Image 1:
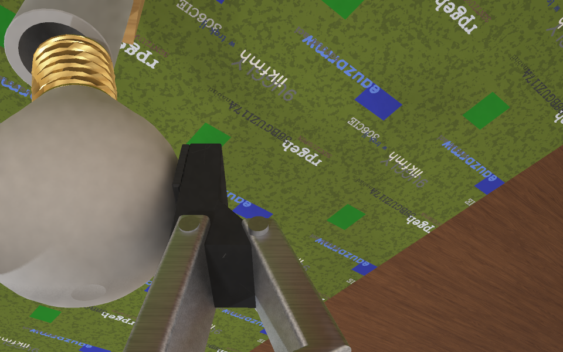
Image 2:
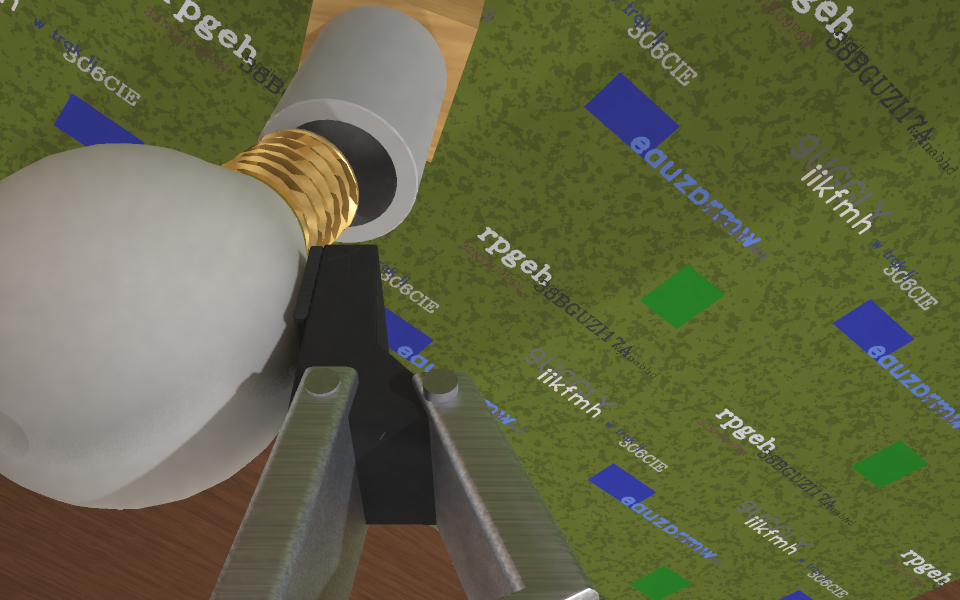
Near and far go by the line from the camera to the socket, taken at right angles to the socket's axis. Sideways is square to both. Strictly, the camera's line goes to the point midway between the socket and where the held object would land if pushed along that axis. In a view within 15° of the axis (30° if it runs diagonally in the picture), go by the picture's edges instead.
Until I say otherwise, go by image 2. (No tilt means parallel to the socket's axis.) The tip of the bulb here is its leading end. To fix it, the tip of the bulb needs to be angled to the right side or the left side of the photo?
It needs to be angled to the left side.
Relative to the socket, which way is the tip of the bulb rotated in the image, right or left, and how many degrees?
Right, 14.5 degrees
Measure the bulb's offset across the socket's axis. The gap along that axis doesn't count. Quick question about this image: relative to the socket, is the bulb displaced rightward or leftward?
It's displaced leftward.
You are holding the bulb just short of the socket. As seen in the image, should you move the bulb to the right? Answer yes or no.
Yes
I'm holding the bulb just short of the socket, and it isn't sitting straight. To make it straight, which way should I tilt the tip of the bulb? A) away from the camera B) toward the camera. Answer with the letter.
B
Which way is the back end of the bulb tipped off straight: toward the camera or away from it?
The back end is tipped toward the camera.
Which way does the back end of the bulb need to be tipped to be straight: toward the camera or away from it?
The back end needs to be tipped away from the camera.
